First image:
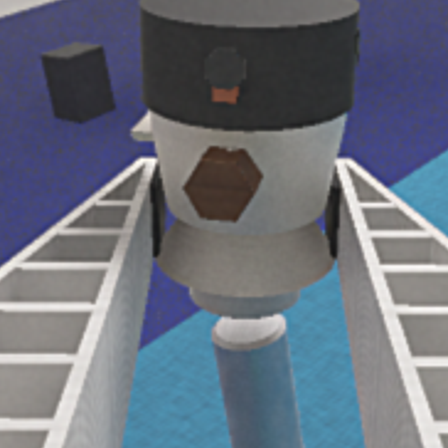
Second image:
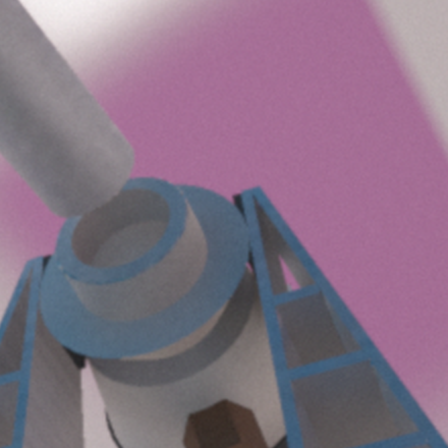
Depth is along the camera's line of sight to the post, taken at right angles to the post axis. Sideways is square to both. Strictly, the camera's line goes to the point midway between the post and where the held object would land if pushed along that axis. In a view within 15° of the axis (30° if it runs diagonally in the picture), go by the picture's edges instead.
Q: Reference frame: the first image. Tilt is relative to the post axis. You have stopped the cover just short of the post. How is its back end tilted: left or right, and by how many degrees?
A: Right, 9°

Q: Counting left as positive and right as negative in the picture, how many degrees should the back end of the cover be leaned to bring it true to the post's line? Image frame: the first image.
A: 9°

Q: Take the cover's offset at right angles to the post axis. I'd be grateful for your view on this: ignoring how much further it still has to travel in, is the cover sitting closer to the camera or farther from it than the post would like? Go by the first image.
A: closer
